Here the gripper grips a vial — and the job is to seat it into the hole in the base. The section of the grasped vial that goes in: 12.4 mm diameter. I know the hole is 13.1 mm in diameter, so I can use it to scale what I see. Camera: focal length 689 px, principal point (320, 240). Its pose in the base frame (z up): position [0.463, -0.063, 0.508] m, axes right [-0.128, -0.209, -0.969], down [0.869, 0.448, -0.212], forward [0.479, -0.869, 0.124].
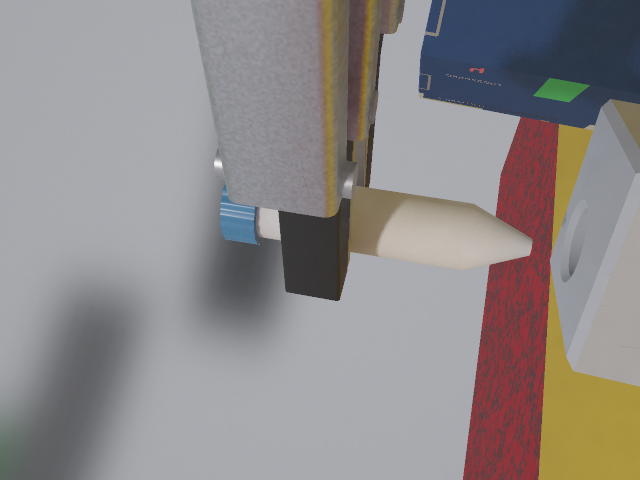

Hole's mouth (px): (573, 241)
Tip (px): (530, 247)
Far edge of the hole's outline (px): (565, 239)
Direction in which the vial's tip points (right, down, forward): [0.98, 0.16, -0.15]
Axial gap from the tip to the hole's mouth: 7.6 mm
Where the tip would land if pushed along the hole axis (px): (573, 256)
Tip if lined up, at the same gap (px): (531, 232)
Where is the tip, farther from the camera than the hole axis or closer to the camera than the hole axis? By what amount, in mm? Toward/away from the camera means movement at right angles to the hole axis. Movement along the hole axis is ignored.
2.4 mm closer
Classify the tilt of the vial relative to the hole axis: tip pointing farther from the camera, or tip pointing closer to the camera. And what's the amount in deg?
1.1° closer
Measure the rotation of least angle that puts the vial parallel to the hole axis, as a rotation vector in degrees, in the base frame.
[0, -3, 0]
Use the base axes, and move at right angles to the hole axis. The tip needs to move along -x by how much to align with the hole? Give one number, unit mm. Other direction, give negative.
+1.4
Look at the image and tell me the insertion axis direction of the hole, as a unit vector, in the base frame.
[0.00, 0.00, -1.00]
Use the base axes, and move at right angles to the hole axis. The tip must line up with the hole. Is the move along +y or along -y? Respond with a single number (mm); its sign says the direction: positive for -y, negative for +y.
+3.3
